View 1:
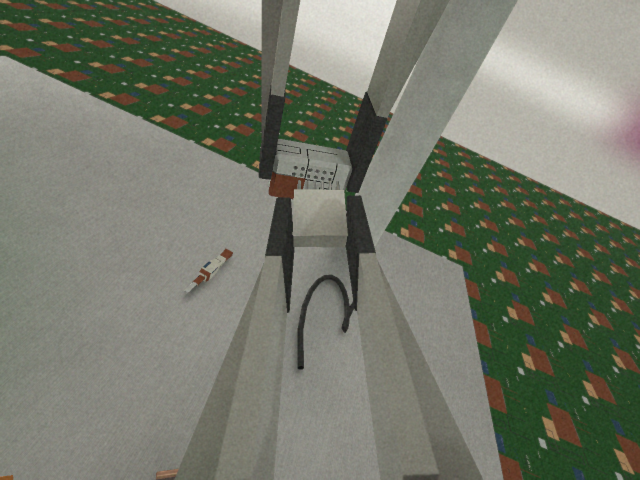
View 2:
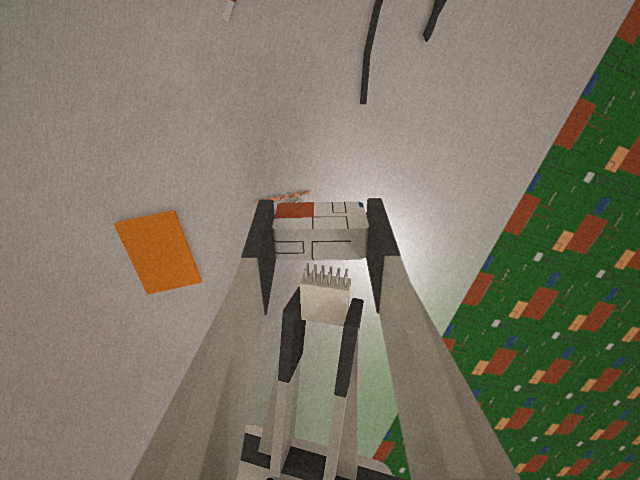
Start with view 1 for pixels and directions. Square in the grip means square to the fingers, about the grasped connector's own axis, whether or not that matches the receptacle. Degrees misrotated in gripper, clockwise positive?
+3.7°
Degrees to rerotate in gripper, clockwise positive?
-3.7°
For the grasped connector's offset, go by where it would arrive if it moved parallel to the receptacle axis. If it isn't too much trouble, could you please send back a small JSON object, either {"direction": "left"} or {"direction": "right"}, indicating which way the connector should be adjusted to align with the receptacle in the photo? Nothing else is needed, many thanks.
{"direction": "left"}
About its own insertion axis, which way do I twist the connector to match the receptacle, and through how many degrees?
Clockwise, through 11.4 degrees.
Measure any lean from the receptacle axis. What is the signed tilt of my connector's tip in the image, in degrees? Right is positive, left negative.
4.1°
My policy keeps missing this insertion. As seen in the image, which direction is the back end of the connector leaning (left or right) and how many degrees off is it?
Left, 4.1 degrees
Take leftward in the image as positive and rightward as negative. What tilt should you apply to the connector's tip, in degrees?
4.1°
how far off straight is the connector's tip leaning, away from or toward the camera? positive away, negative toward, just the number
-8.3°
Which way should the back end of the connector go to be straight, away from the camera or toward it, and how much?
Toward the camera, 8.3 degrees.
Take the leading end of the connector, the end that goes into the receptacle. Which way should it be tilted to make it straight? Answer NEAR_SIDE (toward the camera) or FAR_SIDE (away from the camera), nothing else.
FAR_SIDE
